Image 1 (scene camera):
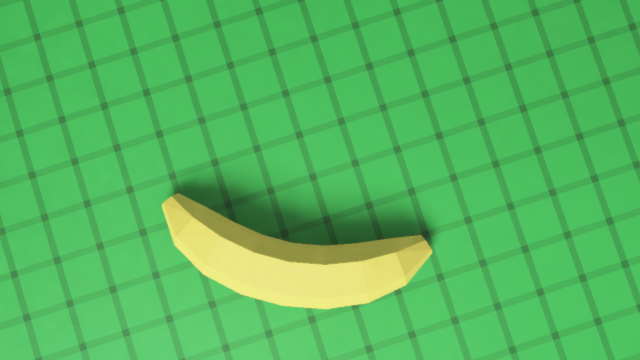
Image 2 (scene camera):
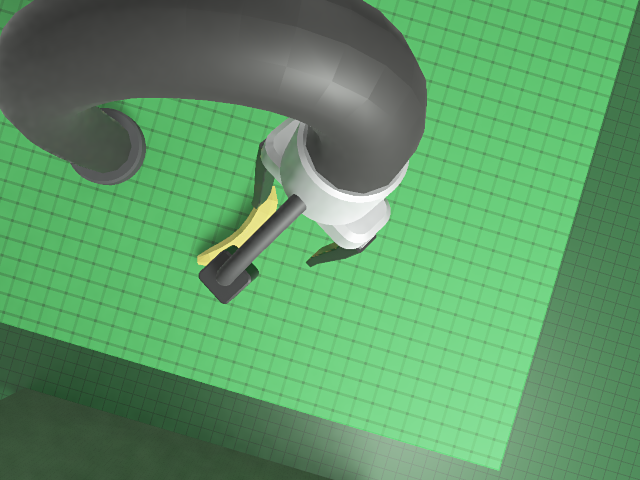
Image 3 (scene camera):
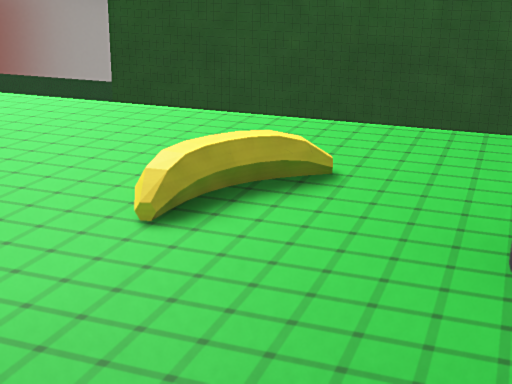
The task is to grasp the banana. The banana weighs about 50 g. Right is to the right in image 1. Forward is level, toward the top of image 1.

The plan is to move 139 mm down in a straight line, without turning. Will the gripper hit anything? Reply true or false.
false
